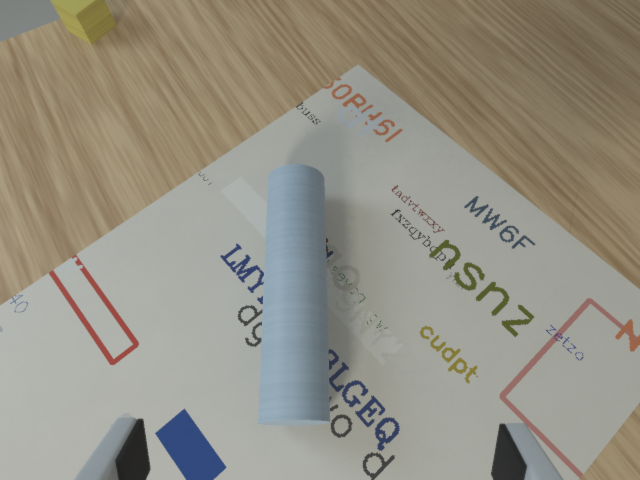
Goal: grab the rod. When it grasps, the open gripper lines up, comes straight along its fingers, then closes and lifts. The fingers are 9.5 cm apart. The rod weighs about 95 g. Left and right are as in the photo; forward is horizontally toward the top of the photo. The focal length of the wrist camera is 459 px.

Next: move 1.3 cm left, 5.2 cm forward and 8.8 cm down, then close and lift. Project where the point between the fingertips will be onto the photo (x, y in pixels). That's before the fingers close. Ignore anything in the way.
(295, 335)

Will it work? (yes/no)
yes

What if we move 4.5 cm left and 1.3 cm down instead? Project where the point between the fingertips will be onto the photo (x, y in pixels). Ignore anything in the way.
(171, 447)

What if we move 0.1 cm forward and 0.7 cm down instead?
(320, 442)
